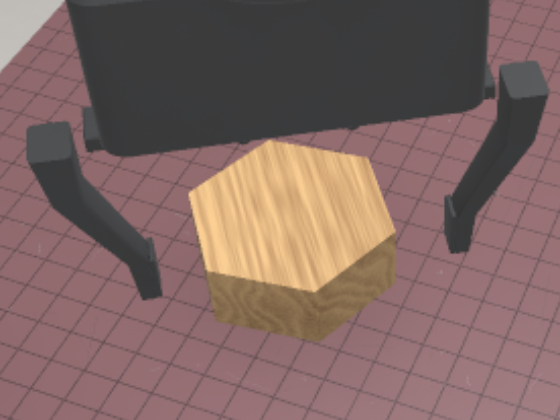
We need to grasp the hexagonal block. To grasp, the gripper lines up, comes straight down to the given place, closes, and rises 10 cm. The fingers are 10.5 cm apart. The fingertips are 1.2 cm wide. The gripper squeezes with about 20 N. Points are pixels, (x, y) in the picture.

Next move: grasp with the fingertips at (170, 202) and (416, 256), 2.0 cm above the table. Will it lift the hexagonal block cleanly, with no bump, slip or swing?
Yes
